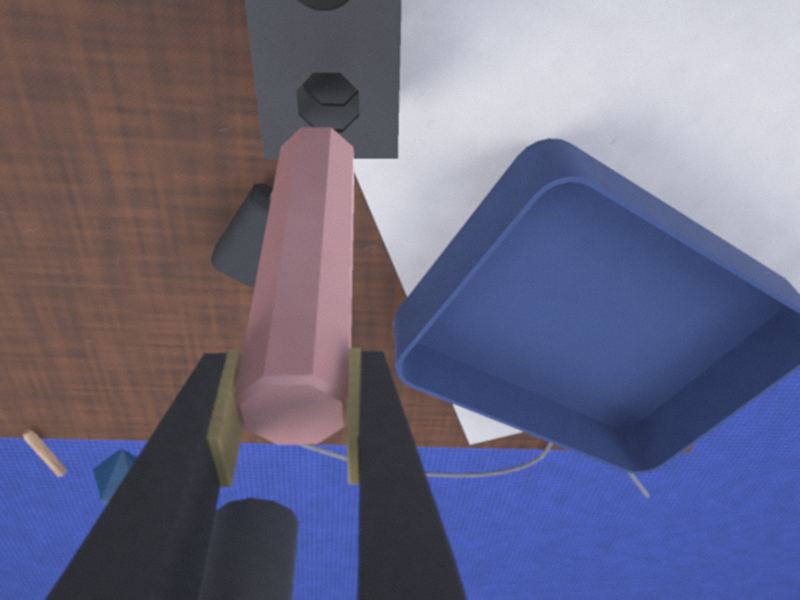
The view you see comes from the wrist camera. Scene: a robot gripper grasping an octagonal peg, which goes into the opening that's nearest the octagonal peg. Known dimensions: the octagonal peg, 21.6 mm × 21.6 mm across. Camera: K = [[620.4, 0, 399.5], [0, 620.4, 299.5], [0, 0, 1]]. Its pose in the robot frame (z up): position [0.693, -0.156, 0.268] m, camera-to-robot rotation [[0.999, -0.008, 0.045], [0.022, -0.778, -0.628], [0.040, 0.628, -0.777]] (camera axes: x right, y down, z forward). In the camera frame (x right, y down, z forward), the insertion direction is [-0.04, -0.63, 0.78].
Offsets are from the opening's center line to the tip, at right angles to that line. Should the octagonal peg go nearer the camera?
Yes
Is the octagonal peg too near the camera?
No
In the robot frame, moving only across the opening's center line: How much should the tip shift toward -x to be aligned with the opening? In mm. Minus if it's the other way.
-1
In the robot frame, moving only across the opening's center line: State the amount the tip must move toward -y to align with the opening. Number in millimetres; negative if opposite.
0
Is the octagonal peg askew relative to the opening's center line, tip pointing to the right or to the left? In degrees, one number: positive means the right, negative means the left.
-1
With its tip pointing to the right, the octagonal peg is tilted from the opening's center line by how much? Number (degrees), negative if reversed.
-1
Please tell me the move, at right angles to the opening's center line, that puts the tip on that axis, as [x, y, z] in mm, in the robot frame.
[1.0, 0.4, 0.0]
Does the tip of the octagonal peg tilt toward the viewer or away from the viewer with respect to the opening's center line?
toward
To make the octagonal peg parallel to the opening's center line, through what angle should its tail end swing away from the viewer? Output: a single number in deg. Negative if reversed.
-4
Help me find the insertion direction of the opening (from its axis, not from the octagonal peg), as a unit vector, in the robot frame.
[0.00, 0.00, -1.00]
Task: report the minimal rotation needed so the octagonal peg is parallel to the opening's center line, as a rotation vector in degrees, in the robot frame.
[-4, 0, 0]
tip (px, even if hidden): (318, 158)
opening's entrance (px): (328, 103)
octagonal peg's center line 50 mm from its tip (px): (308, 262)
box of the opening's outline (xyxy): [296, 72, 359, 132]
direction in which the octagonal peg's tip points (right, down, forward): [-0.04, -0.69, 0.73]
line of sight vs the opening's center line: 22°
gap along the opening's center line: 43 mm
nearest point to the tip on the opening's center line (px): (321, 156)
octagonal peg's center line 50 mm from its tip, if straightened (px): (305, 250)
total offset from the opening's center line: 1 mm
